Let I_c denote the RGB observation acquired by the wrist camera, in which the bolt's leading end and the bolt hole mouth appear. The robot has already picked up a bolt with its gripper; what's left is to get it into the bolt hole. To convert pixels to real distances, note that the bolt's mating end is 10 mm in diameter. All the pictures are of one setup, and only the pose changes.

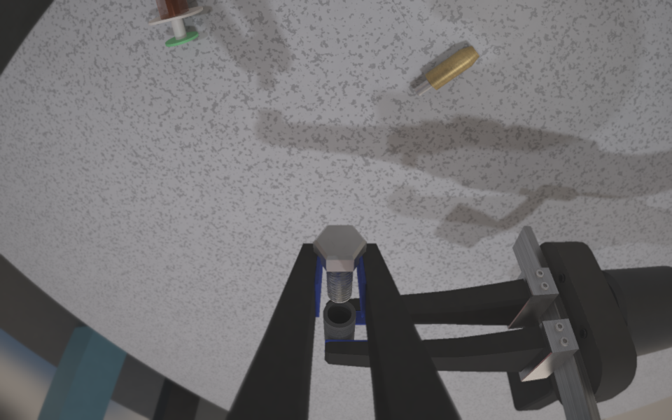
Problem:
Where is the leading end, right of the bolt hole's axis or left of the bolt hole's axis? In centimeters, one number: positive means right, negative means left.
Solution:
0.0

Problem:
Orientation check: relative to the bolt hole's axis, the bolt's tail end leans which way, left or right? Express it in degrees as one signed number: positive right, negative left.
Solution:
0

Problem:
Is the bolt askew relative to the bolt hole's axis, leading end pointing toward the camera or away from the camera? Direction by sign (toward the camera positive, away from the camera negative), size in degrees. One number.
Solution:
0

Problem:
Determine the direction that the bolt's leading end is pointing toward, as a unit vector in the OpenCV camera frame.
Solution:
[0.00, 0.72, 0.69]

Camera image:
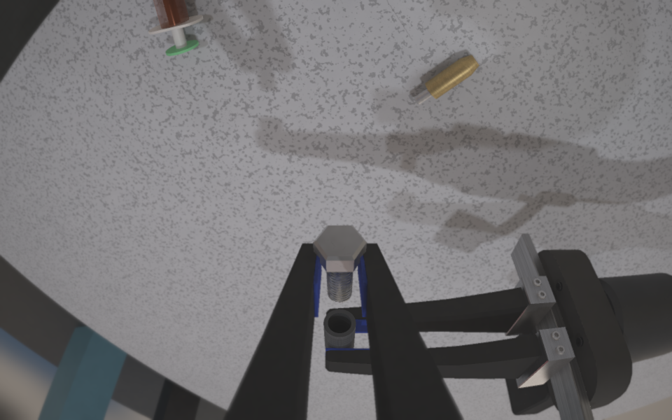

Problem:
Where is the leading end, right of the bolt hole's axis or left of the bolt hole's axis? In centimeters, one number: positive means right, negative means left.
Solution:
0.0

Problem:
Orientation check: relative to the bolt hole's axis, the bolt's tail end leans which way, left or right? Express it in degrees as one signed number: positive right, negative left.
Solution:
0

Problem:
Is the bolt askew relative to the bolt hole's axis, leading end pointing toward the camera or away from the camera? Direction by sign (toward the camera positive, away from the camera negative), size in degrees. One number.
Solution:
0

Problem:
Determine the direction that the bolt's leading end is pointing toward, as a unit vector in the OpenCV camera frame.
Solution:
[0.01, 0.72, 0.70]
